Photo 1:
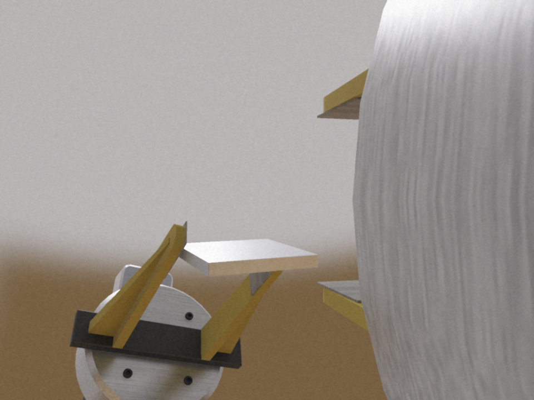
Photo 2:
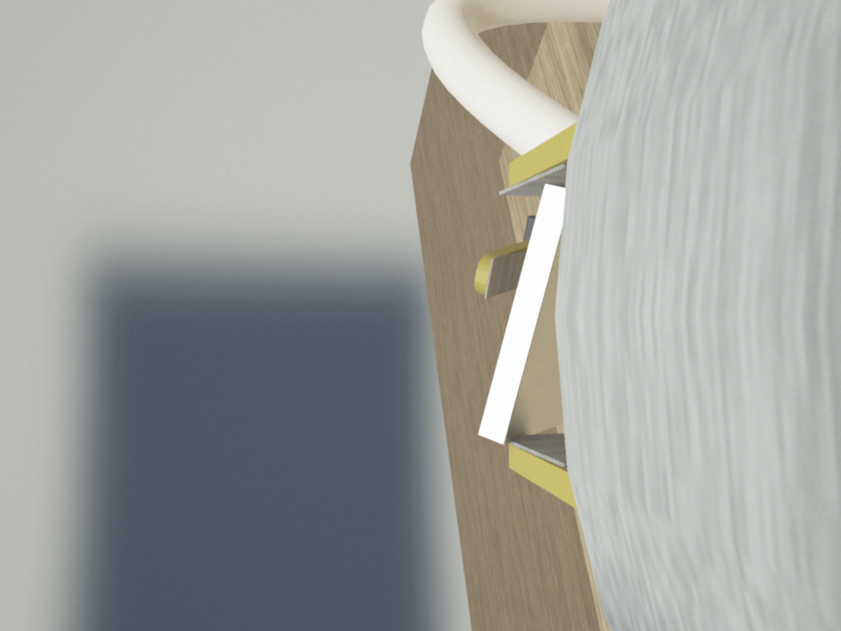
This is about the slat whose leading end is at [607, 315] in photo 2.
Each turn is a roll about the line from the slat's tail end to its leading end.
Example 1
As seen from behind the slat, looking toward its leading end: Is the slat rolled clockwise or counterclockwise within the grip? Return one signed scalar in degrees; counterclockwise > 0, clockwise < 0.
-16
